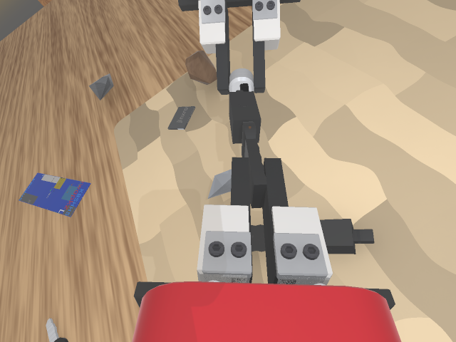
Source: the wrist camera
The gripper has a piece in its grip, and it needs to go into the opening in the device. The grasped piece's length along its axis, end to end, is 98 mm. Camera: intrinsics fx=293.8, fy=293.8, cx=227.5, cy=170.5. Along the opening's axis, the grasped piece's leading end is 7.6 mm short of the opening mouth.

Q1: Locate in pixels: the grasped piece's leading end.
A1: (239, 94)
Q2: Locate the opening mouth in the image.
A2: (244, 89)
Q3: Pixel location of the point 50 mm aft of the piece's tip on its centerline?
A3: (247, 136)
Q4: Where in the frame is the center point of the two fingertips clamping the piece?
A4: (254, 171)
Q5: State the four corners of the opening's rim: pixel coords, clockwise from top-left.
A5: (239, 83), (248, 82), (249, 93), (240, 94)
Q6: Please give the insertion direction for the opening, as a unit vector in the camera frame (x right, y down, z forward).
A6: [0.03, -0.69, 0.72]
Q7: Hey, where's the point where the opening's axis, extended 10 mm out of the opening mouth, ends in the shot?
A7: (244, 95)
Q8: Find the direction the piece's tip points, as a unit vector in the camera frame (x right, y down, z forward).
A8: [-0.07, -0.68, 0.73]
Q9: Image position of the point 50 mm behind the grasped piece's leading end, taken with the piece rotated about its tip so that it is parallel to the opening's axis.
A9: (239, 137)
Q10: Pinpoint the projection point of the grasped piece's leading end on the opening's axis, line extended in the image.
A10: (244, 94)
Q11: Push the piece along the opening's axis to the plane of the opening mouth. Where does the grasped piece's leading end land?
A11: (239, 89)
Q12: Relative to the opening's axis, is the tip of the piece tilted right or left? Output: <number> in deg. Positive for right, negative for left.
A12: -5
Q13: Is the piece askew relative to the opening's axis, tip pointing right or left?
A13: Left
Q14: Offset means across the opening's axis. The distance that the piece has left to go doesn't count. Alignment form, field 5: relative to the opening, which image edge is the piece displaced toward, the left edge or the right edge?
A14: Left edge
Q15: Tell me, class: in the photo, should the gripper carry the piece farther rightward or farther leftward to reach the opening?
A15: It should carry it farther rightward.
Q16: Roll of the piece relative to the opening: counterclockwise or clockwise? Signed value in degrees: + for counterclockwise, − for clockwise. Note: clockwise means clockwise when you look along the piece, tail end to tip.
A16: -8
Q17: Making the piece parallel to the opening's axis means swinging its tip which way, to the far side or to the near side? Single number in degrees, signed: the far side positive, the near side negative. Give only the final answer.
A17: -1
